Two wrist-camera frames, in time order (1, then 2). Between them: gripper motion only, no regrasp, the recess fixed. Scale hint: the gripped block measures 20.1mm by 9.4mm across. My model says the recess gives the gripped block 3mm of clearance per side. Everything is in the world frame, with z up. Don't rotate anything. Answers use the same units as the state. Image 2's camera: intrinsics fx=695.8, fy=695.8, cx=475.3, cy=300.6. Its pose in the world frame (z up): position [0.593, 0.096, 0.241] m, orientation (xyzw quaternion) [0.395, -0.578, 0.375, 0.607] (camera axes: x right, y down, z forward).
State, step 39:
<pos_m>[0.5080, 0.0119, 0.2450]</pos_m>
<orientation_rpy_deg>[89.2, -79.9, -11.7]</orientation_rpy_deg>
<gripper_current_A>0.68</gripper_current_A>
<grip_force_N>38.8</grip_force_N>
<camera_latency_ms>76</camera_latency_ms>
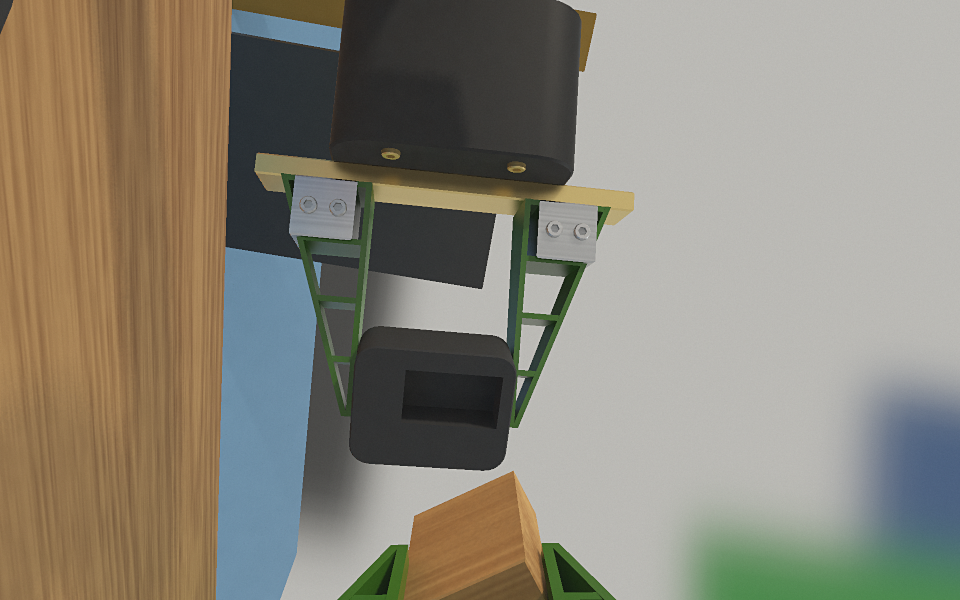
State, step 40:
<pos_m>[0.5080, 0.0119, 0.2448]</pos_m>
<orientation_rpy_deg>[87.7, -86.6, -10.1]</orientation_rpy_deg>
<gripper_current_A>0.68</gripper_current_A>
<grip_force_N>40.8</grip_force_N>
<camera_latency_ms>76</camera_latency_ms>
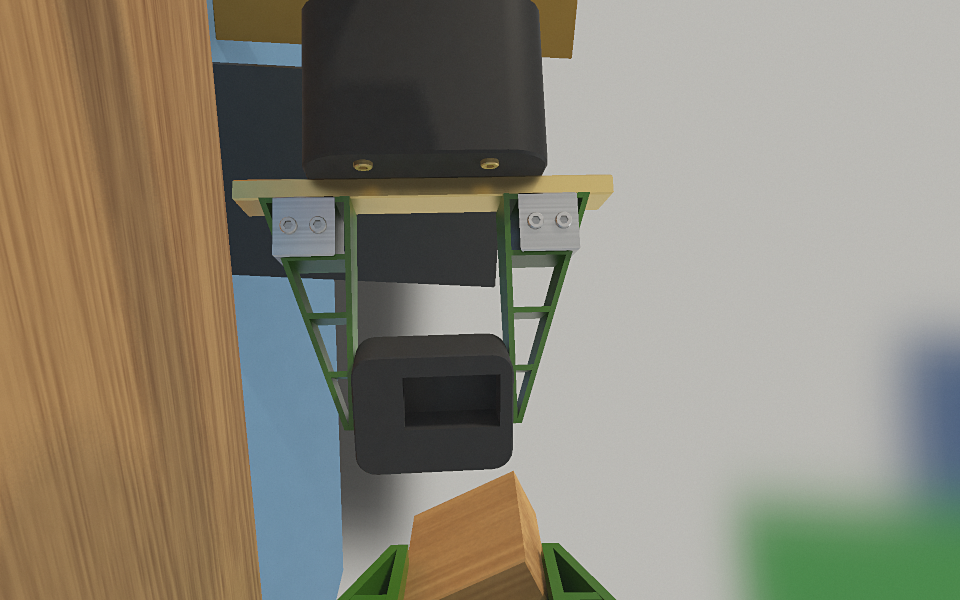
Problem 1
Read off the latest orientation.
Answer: [87.7, -86.6, -10.1]
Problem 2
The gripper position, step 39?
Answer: [0.5080, 0.0119, 0.2450]
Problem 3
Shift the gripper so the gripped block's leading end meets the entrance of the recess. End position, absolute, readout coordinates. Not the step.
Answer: [0.4937, -0.0480, 0.2392]
